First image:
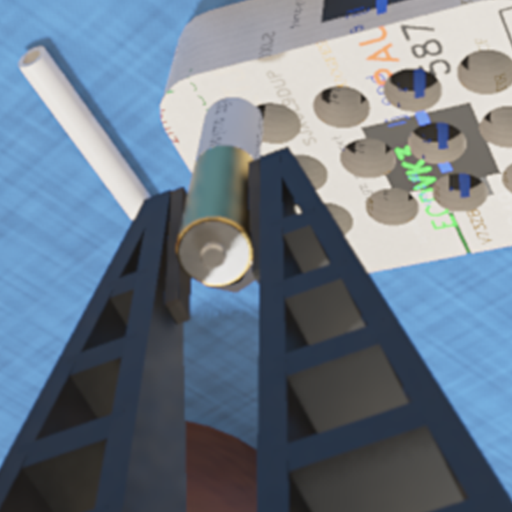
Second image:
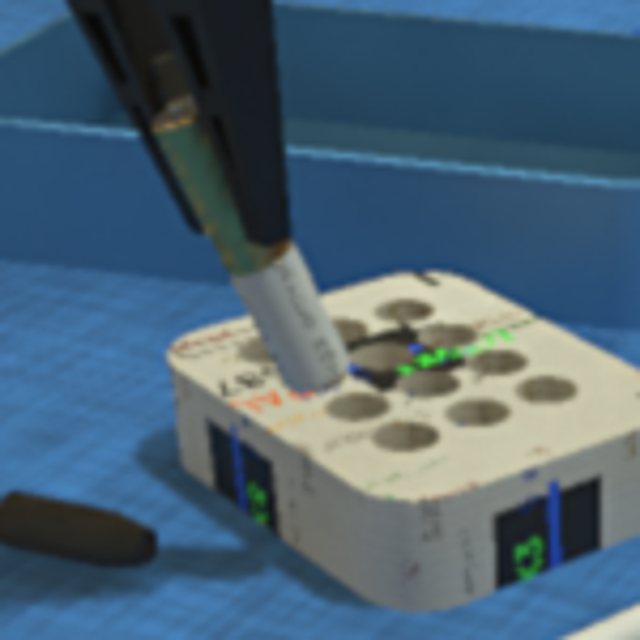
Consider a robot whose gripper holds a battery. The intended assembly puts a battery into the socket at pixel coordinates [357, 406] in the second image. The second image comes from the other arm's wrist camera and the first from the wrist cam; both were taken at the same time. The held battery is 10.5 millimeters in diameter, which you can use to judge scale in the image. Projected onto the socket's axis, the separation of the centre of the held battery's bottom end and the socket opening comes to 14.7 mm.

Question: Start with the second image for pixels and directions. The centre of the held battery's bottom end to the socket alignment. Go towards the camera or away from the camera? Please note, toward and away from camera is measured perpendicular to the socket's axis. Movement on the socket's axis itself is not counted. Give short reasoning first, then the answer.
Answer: The second image: tip at (320, 375), socket at (357, 406)
The first image: tip at (233, 123), socket at (341, 107)
Let g be the gap along the axis, d the offset away from the second image's camera, and s the offset to the right in the second image
s ≈ -5.4 mm
In the second image it looks 5.0 mm out along the axis: 0.9 g + 0.43 d = 5.0
In the first image it looks -18.5 mm across the axis (right is positive): 0.99 d - 0.1 s = -18.5
Solving: g = 14.7 mm, d = -19.2 mm
So: away
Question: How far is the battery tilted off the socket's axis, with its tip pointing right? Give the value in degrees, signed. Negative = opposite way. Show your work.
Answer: Tip at (320, 375)
30 mm back along its center line: (229, 198)
If it were straight, that would be at (302, 184)
The difference has a component of 74.0 px left
At about 7.09 px/mm, that's 74.0 / 7.09 = 10.4 mm
Its tail end leans asin(10.4 / 30) = 20° that way, so its tip points right
So: 20
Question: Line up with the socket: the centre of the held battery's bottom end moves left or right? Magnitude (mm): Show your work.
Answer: Tip at (320, 375), socket at (357, 406)
Gap along the axis ≈ 14.7 mm
Pushed straight in, it lands at (327, 462)
Its miss has a component of 34.6 px left
Scale that way ≈ 6.35 px/mm
Offset = 34.6 / 6.35 = 5.4 mm
So: right, 5.4 mm
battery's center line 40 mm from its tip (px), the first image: (216, 238)
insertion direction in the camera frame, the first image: [0.11, -0.57, 0.81]
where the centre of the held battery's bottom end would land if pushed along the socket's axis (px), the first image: (243, 68)
